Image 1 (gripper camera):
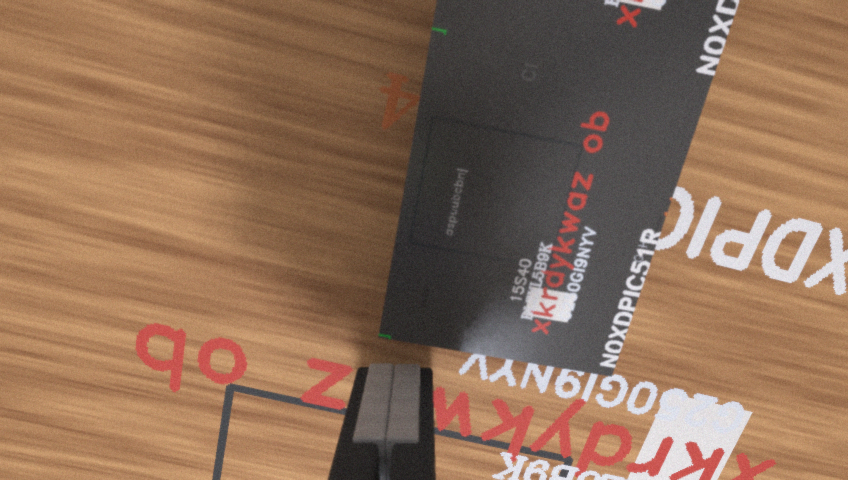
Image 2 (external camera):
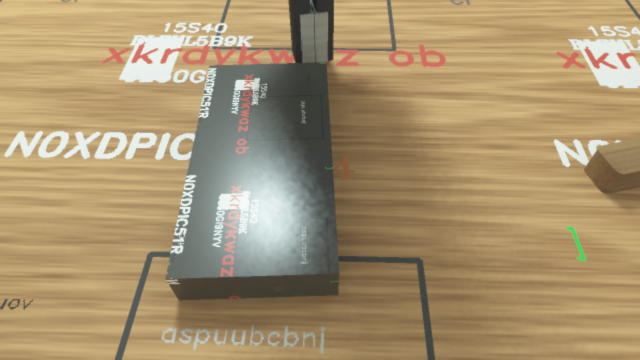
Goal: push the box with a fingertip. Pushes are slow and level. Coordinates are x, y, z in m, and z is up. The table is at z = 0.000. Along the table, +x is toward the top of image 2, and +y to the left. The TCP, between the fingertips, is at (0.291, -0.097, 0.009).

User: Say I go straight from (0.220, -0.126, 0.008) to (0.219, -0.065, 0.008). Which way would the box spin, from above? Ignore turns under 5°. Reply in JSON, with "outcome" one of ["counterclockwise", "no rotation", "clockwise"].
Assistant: {"outcome": "counterclockwise"}
